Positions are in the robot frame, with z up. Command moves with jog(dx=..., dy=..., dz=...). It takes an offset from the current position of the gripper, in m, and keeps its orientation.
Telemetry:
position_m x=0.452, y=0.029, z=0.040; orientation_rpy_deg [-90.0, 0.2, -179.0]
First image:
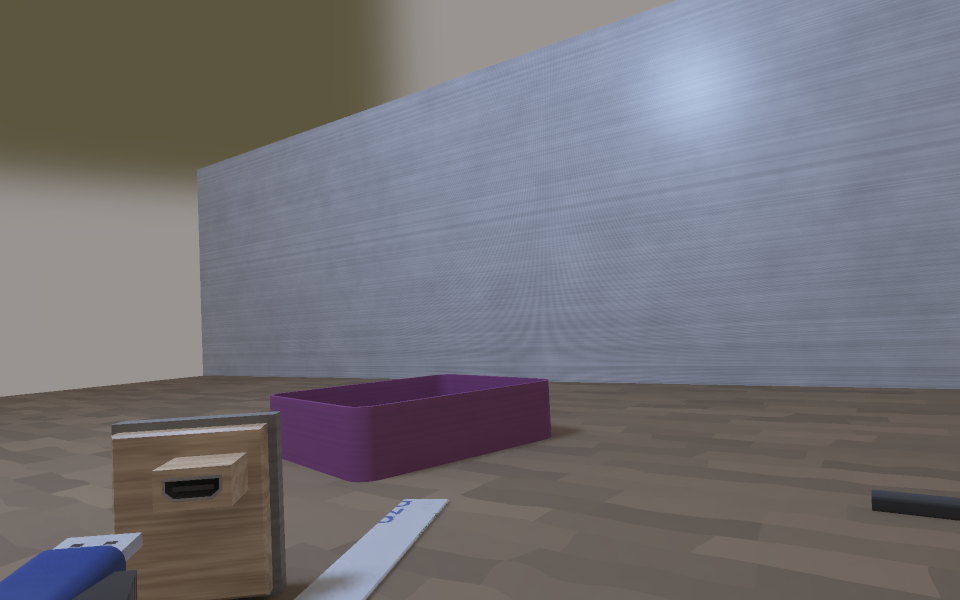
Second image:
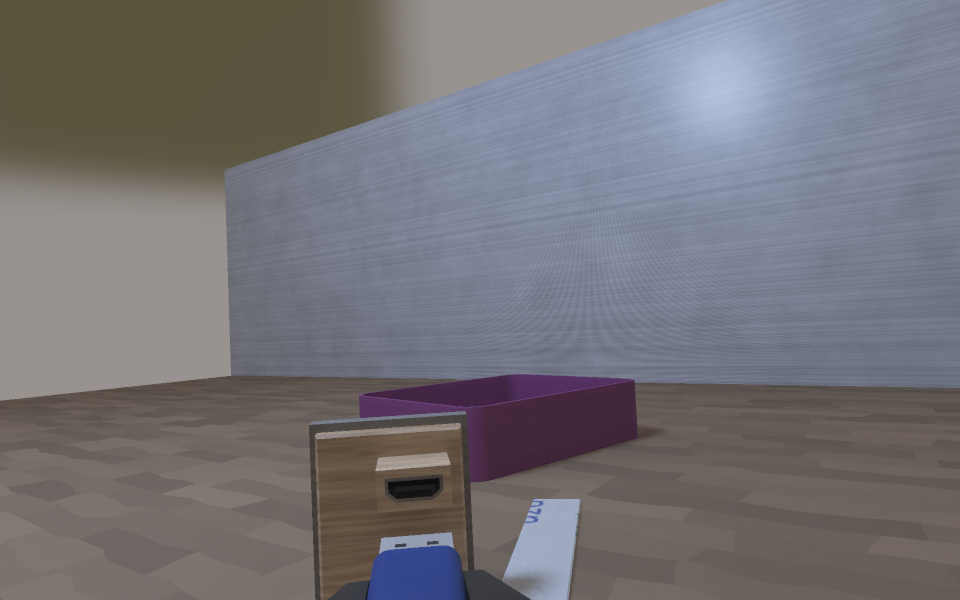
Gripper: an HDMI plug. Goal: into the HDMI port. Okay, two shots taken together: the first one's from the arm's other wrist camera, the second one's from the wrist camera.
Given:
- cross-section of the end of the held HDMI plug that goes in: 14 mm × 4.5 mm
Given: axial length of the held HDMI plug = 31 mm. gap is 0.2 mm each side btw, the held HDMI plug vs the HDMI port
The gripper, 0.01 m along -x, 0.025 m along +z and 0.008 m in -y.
jog(dx=-0.010, dy=-0.008, dz=0.025)
